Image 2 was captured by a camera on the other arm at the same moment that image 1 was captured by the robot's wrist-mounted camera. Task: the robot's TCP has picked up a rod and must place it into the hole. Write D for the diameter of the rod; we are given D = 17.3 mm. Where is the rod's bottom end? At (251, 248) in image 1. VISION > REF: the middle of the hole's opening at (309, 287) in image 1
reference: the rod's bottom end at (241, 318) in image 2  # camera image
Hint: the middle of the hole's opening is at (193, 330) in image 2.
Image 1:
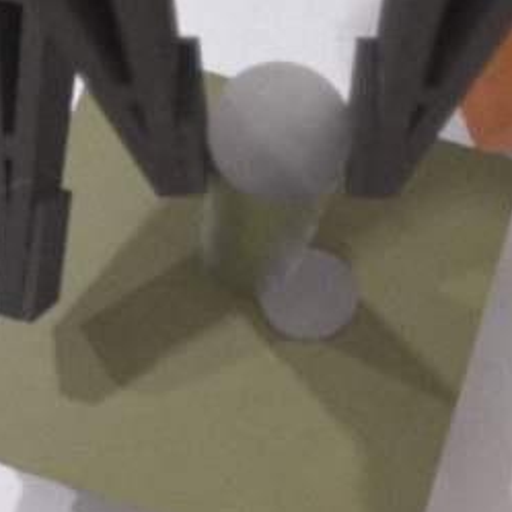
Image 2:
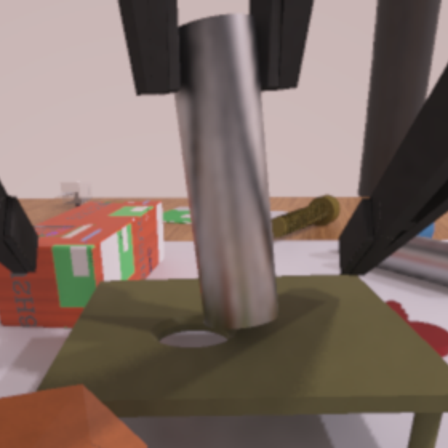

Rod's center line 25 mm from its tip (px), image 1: (261, 208)
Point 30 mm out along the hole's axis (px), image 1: (316, 219)
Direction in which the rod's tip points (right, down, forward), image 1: [-0.06, 0.08, 1.00]
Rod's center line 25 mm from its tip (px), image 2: (229, 206)
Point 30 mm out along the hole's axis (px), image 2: (189, 199)
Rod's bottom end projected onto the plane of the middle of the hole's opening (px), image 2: (240, 332)
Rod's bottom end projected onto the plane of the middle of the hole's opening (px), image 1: (252, 256)
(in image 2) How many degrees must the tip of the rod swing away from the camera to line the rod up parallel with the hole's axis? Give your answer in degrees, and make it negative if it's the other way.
+6
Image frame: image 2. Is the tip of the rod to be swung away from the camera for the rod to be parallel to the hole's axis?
Yes
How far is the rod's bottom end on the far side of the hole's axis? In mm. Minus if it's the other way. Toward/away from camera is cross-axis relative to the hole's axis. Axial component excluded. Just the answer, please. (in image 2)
-2
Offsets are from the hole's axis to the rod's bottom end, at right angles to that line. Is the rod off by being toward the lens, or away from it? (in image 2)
Toward the lens, 2 mm.
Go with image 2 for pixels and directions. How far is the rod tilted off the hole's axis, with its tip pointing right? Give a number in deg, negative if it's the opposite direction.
+7
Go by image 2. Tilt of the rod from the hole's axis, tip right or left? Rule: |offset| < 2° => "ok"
Right
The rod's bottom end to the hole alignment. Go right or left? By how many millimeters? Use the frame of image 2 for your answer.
11 mm left
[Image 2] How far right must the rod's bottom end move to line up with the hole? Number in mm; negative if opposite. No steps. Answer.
-11
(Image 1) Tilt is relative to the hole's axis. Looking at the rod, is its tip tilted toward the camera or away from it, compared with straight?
away
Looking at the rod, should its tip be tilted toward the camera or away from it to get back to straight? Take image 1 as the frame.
toward
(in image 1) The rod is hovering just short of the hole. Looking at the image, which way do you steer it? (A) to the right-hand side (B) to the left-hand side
A
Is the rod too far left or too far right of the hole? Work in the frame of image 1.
left
